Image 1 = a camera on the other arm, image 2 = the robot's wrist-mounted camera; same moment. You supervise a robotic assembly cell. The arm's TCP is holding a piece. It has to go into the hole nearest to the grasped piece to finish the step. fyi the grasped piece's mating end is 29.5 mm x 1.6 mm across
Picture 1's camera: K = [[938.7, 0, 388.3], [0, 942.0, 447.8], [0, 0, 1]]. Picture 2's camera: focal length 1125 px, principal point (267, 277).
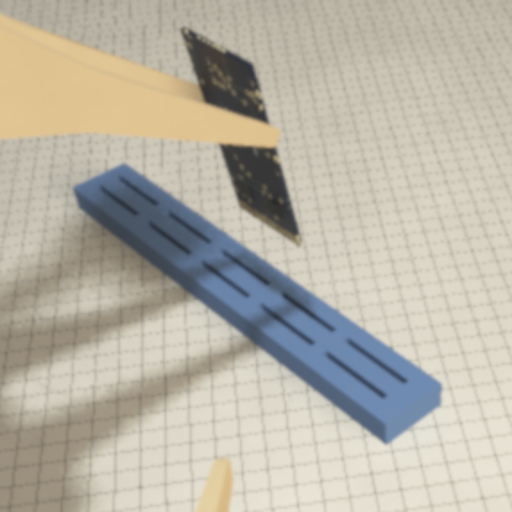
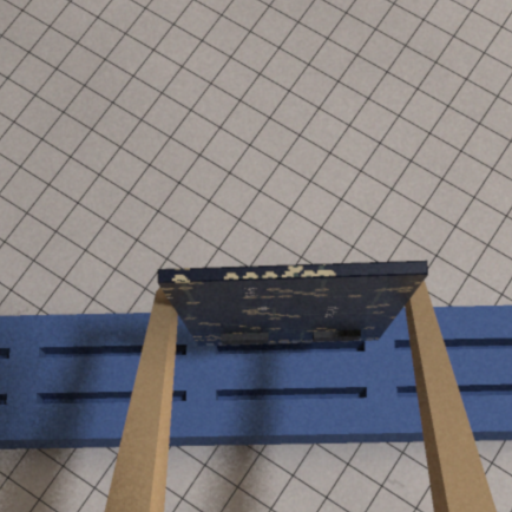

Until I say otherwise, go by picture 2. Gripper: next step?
Swing the piece's top 9.1 deg toward the top of the picture, pivoting on its lower end. Then slide it straight in.

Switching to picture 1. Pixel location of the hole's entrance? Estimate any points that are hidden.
(285, 323)

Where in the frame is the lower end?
(270, 225)

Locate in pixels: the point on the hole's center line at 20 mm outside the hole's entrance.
(279, 278)

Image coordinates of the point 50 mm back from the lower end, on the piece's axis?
(229, 89)

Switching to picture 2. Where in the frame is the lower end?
(288, 338)

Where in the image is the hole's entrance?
(291, 393)

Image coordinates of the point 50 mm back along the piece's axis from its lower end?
(291, 290)

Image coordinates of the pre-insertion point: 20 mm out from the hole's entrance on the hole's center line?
(290, 369)

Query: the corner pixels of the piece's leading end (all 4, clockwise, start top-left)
(198, 336), (377, 330), (378, 340), (198, 346)

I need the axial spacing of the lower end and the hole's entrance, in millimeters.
41 mm

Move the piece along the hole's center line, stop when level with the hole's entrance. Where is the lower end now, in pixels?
(290, 394)

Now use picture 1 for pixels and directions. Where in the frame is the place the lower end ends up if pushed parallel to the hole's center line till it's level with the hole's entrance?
(285, 323)
